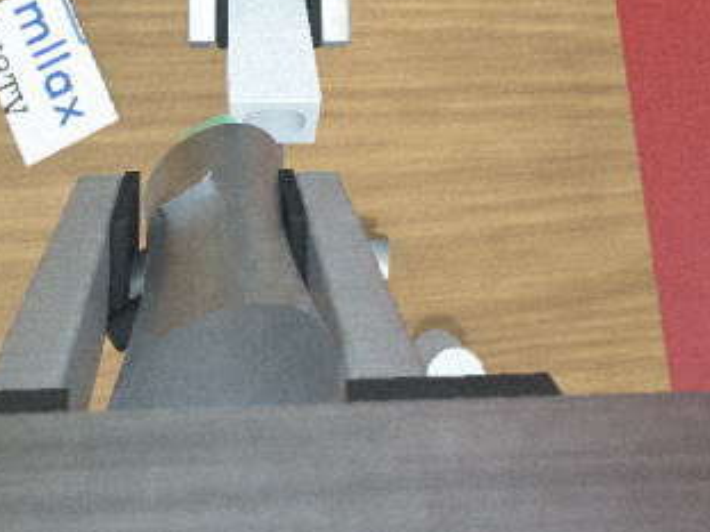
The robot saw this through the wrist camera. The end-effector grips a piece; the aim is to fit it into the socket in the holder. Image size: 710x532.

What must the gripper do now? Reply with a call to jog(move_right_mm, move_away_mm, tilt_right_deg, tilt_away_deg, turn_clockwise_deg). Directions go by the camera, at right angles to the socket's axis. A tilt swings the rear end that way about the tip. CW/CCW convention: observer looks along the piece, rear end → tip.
jog(12.7, 8.5, -3, 33, 31)

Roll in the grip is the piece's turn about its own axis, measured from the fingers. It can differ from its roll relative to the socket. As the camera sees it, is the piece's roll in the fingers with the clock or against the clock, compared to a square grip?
against the clock

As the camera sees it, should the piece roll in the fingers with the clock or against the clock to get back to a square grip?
with the clock
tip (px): (211,140)
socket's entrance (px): (273,123)
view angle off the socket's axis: 55 degrees
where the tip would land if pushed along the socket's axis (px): (211,100)
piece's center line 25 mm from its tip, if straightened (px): (210,280)
